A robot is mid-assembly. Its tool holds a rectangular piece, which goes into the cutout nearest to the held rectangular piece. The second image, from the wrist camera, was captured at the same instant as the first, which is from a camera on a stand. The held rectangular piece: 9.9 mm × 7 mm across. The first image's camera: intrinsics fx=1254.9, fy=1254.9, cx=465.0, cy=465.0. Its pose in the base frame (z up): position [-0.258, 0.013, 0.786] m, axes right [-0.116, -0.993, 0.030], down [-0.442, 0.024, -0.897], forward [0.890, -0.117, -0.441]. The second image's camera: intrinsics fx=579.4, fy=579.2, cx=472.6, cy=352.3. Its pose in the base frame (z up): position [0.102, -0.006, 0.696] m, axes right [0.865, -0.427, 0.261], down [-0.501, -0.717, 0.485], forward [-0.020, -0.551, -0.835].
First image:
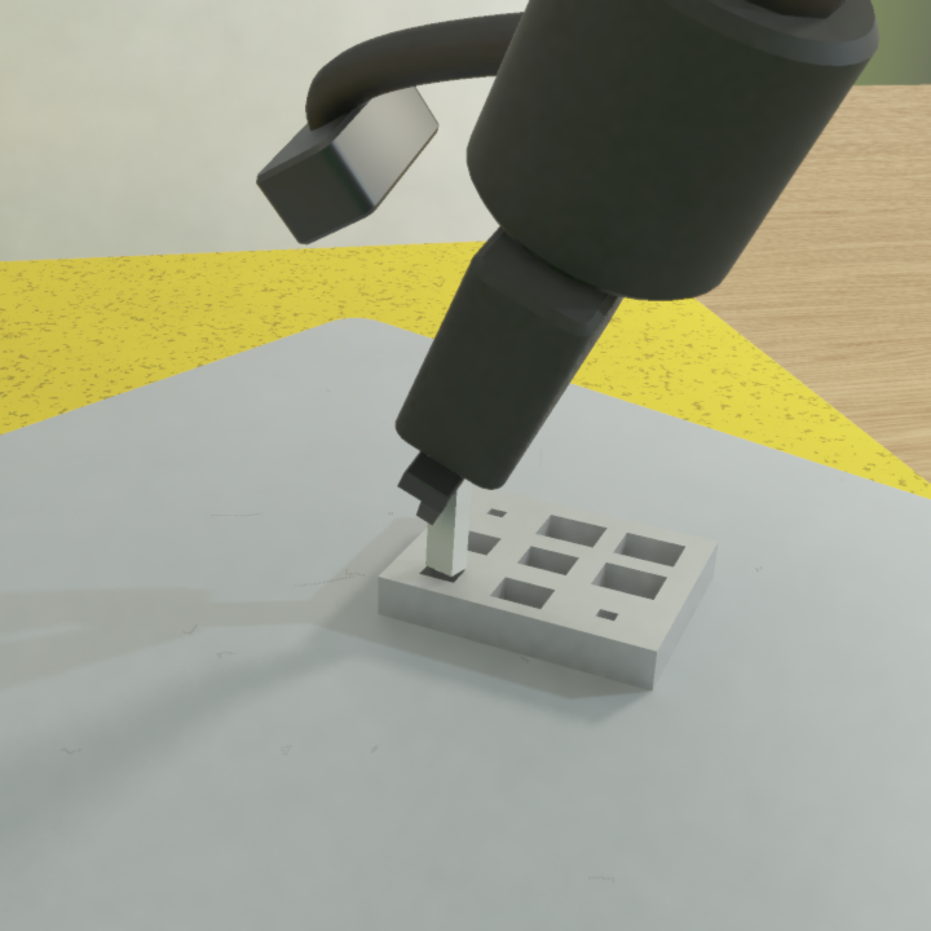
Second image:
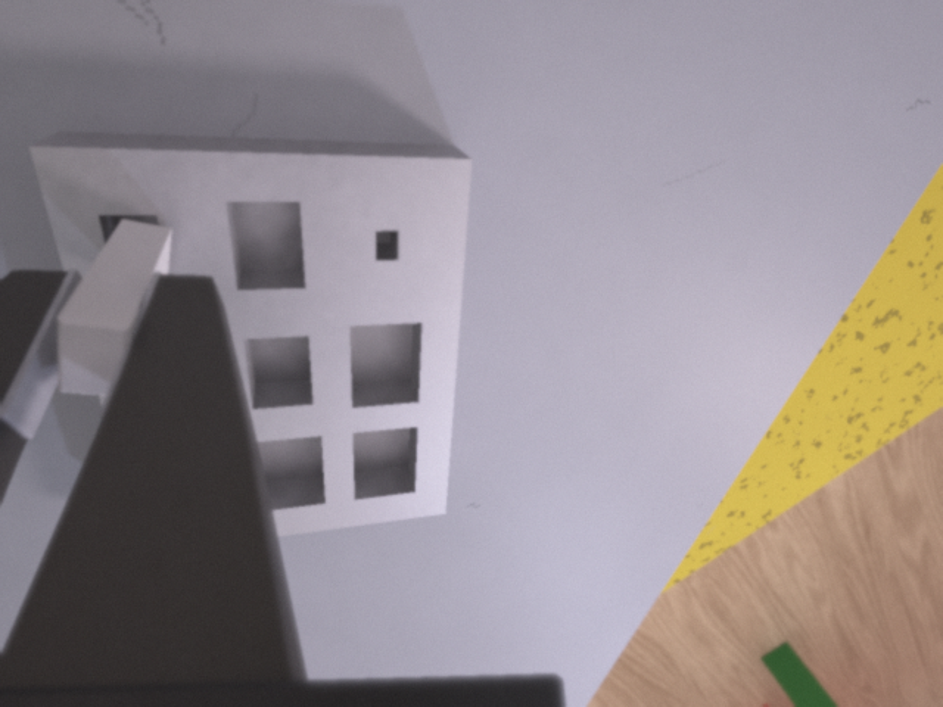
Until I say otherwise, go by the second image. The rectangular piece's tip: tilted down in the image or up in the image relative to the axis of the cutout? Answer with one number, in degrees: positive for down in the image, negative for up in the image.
-1

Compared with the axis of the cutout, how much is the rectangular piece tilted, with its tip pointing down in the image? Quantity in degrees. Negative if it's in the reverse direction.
-1

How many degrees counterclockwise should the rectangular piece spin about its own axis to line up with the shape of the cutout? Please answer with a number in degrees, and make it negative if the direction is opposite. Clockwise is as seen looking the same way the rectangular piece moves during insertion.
+13

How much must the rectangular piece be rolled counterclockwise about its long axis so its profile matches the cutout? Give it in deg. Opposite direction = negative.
+13

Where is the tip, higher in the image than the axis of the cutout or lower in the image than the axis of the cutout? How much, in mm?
Lower, 0.4 mm

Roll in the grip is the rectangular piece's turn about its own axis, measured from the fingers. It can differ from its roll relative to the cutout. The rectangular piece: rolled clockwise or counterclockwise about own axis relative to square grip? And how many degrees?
Clockwise, 14°

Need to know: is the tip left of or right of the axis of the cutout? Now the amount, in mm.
Right, 1.7 mm

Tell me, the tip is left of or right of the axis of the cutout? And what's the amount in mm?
Right, 1.7 mm

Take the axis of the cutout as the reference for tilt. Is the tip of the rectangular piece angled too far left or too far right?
Too far left

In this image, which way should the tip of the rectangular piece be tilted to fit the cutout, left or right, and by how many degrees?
Right, 2 degrees
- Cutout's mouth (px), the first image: (442, 571)
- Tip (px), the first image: (445, 567)
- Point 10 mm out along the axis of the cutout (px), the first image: (443, 542)
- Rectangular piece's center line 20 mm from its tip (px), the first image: (449, 507)
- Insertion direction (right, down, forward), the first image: [-0.03, 0.90, 0.44]
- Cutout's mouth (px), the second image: (134, 248)
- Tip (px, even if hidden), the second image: (146, 251)
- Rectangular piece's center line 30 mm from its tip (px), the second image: (104, 338)
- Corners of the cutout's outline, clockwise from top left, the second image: (98, 214), (156, 214), (169, 280), (113, 281)
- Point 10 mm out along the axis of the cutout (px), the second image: (119, 271)
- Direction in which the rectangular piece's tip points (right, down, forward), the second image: [-0.29, -0.50, 0.82]
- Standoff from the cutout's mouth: 0.6 mm
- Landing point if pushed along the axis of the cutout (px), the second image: (146, 250)
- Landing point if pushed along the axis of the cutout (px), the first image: (445, 569)
